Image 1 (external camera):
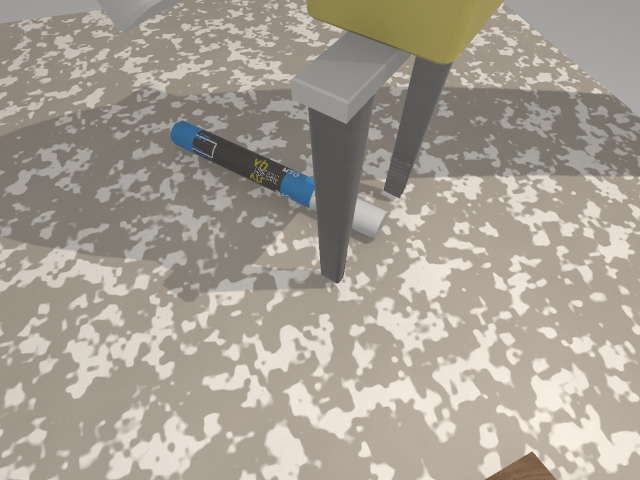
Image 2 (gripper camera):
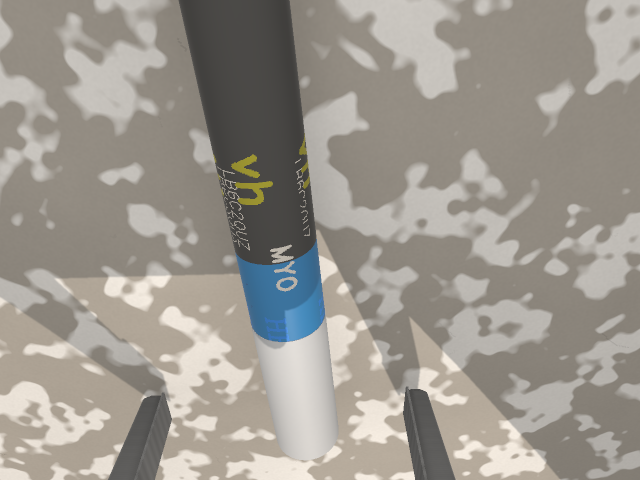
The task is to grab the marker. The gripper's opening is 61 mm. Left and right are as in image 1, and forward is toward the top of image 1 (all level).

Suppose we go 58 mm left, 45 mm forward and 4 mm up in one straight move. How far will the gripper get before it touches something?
All the way
